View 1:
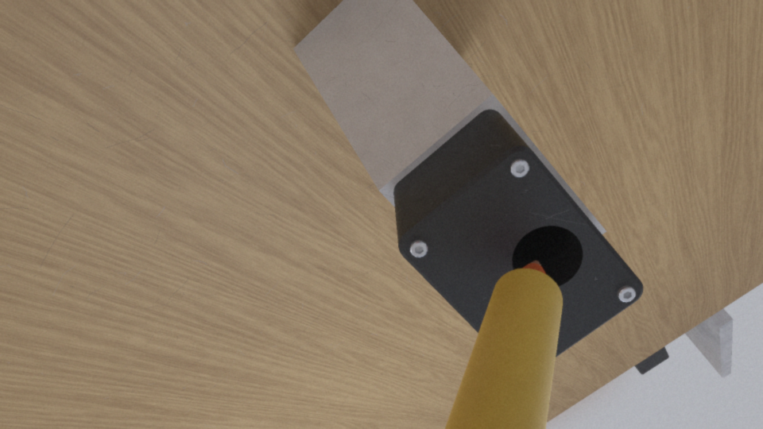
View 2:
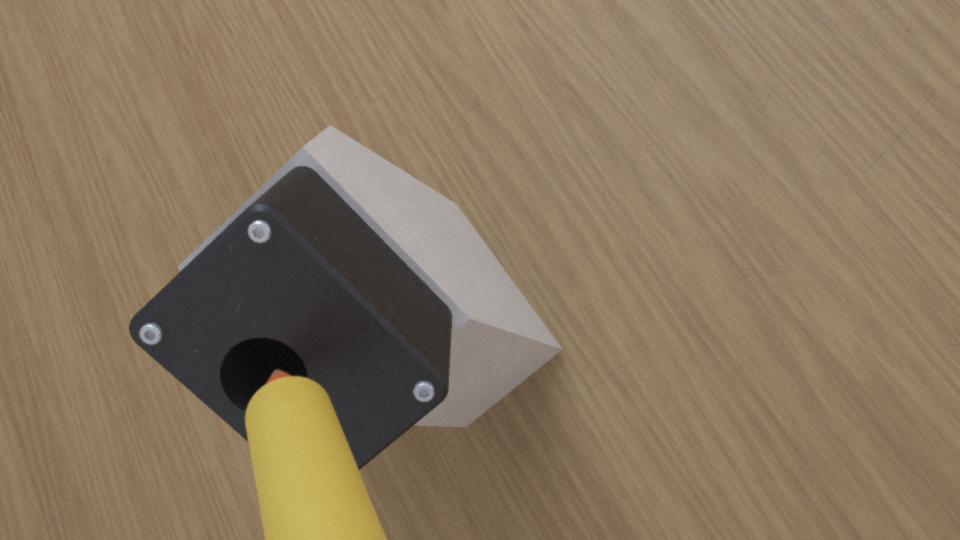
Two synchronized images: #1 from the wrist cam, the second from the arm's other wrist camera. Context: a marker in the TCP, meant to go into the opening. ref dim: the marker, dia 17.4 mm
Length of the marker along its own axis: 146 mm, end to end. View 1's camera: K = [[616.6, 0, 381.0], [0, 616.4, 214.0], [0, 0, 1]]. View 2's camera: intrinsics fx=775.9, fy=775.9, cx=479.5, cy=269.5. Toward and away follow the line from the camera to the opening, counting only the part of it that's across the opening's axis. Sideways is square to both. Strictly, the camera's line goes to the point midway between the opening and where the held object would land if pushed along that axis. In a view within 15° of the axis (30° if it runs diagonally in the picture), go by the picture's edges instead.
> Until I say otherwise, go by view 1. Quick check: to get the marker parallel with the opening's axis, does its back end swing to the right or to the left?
right

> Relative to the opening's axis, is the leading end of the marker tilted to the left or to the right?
right
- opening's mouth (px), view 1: [547, 258]
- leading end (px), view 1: [536, 263]
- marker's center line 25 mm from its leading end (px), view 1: [525, 306]
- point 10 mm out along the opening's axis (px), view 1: [557, 274]
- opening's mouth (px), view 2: [264, 377]
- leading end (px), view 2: [277, 373]
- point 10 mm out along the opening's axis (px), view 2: [252, 398]
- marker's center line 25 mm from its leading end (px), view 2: [291, 423]
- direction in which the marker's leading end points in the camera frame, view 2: [-0.35, -0.29, 0.89]
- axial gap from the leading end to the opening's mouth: 0 mm
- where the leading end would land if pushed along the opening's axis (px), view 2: [277, 372]
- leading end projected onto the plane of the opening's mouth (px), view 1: [535, 262]

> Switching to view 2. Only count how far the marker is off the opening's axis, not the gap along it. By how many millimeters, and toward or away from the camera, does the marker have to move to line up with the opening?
3 mm away from the camera.

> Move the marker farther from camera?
Yes
